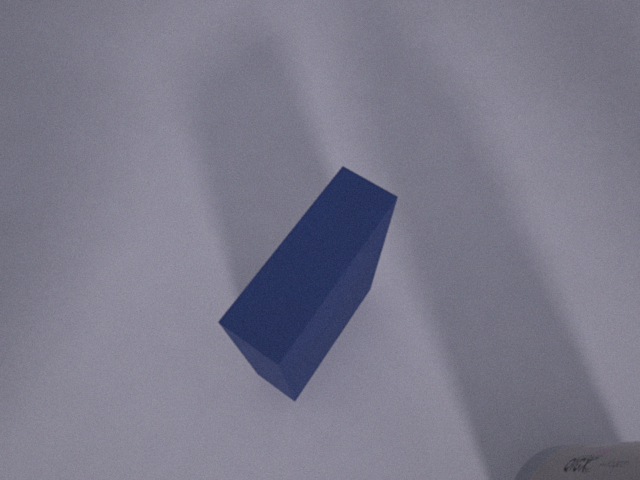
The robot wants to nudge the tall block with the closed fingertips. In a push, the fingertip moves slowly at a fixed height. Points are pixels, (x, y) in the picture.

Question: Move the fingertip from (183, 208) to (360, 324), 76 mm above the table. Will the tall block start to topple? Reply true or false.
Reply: true
